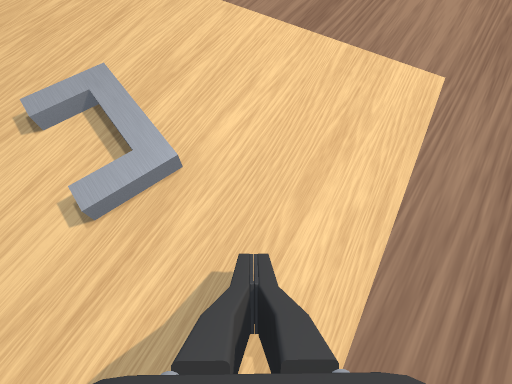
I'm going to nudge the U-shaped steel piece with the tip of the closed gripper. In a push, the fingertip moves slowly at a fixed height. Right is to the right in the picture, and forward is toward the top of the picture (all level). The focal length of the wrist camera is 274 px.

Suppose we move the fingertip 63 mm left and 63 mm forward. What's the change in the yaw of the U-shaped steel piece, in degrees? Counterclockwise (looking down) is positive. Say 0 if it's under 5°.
0

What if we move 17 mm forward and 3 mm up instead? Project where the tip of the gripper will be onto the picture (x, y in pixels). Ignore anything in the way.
(254, 235)

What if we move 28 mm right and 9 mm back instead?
(321, 297)
